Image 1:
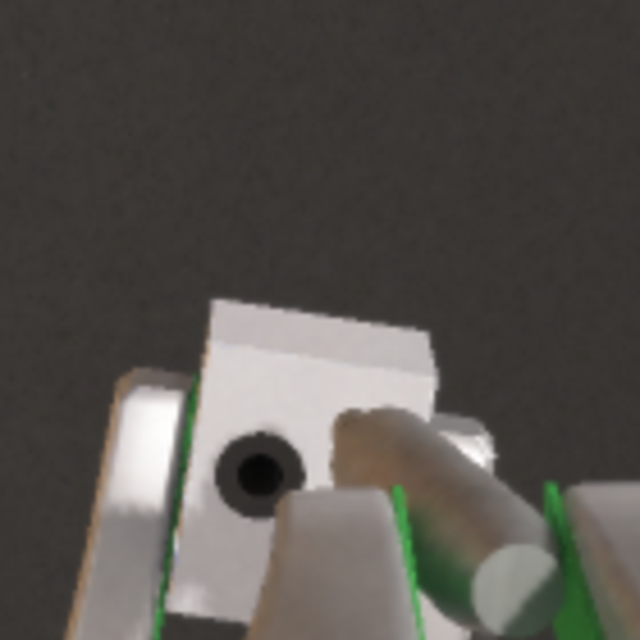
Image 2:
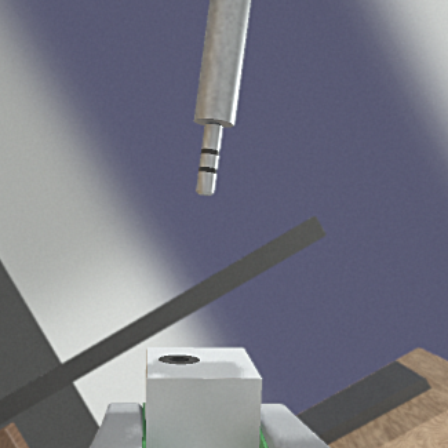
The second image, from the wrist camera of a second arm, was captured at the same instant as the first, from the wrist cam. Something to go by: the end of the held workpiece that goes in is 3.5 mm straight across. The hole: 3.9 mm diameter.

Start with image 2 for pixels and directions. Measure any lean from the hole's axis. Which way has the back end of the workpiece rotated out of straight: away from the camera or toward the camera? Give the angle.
Away from the camera, 7.7°

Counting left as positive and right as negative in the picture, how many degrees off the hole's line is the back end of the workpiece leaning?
-6.4°

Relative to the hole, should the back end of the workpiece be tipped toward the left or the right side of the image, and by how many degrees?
Toward the left side, 6.4 degrees

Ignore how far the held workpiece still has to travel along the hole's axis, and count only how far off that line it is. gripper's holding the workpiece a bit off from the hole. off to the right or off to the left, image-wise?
to the right

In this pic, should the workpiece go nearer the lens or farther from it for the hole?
Nearer
